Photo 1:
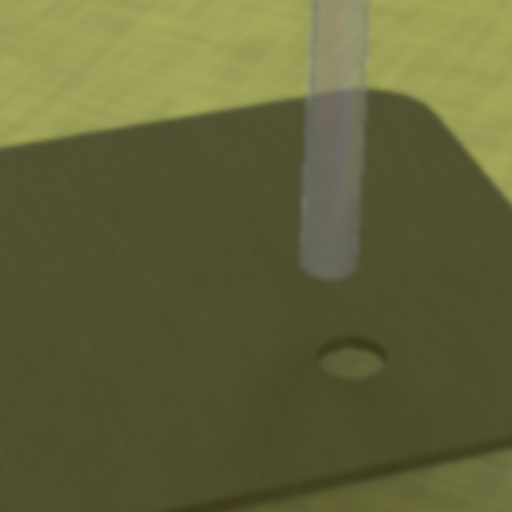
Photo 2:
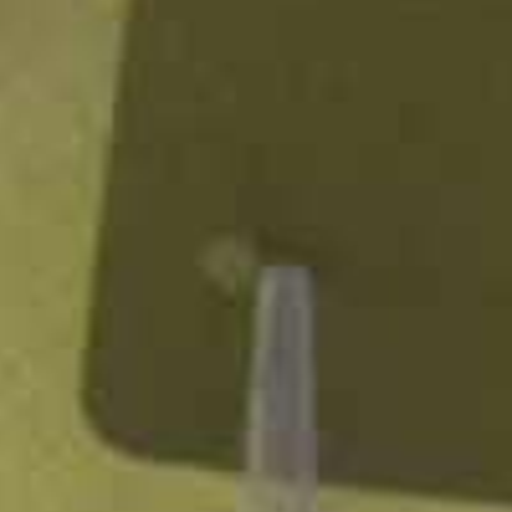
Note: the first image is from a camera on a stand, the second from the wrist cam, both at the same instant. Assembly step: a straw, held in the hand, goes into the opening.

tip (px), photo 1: x=328, y=263
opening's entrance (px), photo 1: x=352, y=356
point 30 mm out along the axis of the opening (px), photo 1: x=355, y=161
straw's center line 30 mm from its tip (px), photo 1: x=337, y=66
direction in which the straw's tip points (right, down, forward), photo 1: [-0.02, 0.91, 0.41]
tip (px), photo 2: x=284, y=286
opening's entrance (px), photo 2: x=229, y=265
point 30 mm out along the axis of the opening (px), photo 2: x=223, y=315
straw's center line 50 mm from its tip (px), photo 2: x=282, y=399
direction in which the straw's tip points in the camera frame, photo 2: [0.01, -0.16, 0.99]
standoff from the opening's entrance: 9 mm
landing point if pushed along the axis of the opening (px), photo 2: x=283, y=272
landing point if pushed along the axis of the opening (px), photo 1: x=327, y=320
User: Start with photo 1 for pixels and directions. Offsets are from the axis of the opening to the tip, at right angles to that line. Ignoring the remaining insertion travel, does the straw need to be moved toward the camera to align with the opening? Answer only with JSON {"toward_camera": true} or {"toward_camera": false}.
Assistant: {"toward_camera": true}
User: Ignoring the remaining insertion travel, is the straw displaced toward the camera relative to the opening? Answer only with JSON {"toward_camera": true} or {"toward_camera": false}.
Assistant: {"toward_camera": false}
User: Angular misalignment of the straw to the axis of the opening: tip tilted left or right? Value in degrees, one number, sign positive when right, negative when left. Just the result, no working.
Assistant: -1.8
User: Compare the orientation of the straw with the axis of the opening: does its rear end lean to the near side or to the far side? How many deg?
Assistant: far side, 0.4 degrees
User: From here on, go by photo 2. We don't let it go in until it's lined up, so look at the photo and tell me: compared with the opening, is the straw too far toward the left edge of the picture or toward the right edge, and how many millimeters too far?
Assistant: Toward the right edge, 9 mm
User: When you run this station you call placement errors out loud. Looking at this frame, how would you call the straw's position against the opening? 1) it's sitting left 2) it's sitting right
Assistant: 2
